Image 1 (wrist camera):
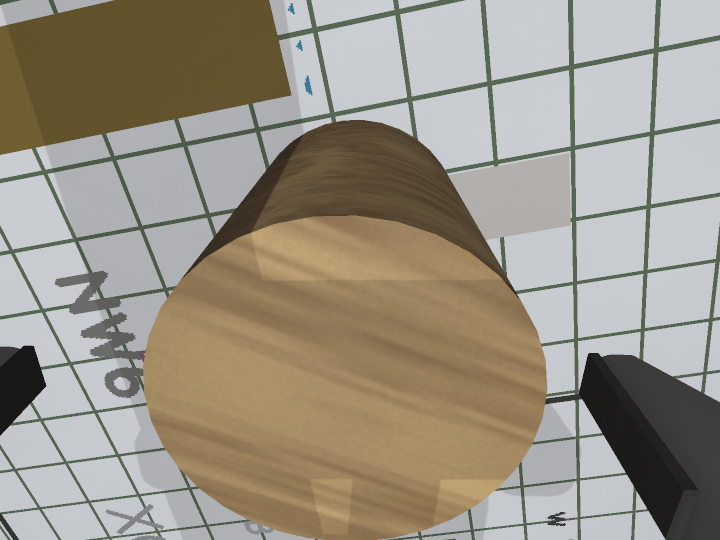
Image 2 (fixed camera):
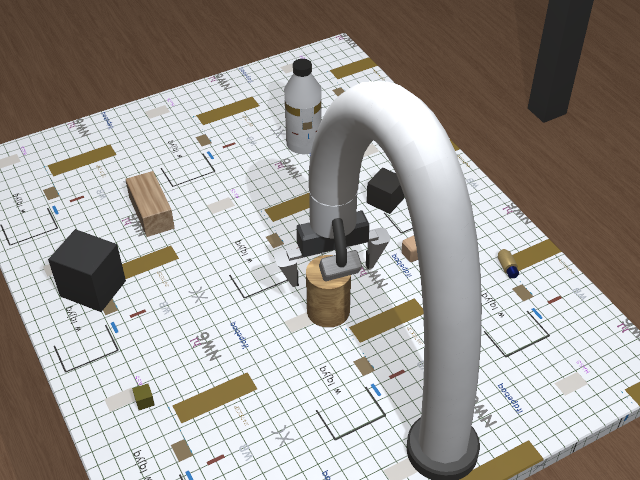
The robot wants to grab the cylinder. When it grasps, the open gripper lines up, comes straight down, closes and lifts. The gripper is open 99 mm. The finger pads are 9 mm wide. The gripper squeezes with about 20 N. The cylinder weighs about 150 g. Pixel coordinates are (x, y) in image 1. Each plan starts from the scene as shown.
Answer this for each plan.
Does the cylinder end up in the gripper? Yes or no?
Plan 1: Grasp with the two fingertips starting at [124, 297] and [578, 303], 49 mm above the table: Yes
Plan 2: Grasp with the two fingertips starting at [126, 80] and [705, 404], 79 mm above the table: No
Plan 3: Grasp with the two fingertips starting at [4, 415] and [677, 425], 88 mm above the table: No
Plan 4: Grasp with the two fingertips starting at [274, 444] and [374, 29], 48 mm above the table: Yes
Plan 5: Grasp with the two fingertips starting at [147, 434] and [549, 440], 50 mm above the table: No
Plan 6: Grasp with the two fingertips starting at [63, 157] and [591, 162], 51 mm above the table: No
